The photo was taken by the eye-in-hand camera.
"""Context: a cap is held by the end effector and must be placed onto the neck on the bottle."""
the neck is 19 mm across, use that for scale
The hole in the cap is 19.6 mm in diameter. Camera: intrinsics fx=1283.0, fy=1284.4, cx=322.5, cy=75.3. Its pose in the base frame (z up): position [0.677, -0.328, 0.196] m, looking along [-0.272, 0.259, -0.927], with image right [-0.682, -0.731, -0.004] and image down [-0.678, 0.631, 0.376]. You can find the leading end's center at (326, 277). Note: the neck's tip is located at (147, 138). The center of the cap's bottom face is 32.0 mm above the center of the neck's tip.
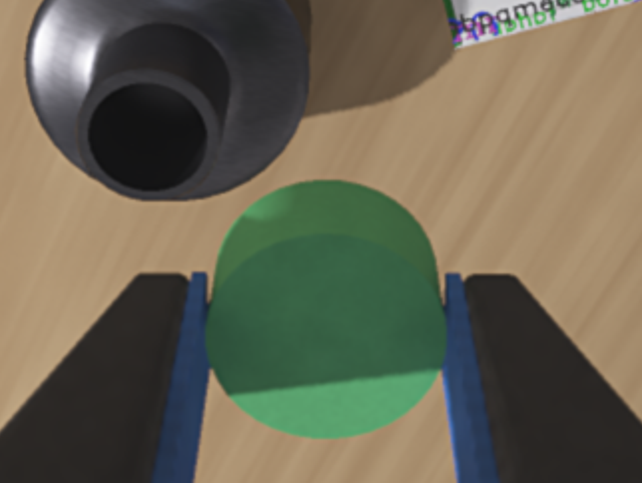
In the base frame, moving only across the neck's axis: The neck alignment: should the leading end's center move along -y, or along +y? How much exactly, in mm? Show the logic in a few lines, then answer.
Move right ≈ -23.1 mm, along [-0.79, -0.61, 0.00]
Move farther from the camera ≈ 2.3 mm, along [-0.61, 0.79, 0.00]
y: -23.1 × -0.61 + 2.3 × 0.79 = 15.9 mm
Final answer: 15.9 mm +y
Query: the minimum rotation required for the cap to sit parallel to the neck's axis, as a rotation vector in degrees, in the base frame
[0, 0, 0]
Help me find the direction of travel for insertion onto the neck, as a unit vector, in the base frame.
[0.00, 0.00, -1.00]
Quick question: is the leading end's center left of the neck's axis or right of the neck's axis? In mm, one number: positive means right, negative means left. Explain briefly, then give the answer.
Leading end at (326, 277), neck at (147, 138)
Gap along the axis ≈ 32.0 mm
Pushed straight on, it lands at (326, 149)
Its miss has a component of 178.4 px right
Scale that way ≈ 7.71 px/mm
Offset = 178.4 / 7.71 = 23.1 mm
Final answer: 23.1
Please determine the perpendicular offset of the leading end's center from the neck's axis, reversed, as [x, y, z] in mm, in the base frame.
[16.9, 15.9, 0.0]
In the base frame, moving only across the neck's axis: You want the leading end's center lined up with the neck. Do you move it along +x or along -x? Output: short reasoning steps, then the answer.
Move right ≈ -23.1 mm, along [-0.79, -0.61, 0.00]
Move farther from the camera ≈ 2.3 mm, along [-0.61, 0.79, 0.00]
x: -23.1 × -0.79 + 2.3 × -0.61 = 16.8 mm
Final answer: +x
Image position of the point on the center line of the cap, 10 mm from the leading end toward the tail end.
(326, 330)
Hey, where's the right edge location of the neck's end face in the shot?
(220, 149)
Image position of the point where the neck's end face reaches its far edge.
(139, 202)
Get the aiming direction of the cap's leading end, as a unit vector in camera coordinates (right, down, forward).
[0.00, -0.38, 0.93]
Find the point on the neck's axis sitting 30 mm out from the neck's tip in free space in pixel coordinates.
(111, 255)
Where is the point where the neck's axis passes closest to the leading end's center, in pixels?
(108, 264)
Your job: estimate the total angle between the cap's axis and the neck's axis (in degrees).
0
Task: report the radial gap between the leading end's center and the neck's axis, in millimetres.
23.2
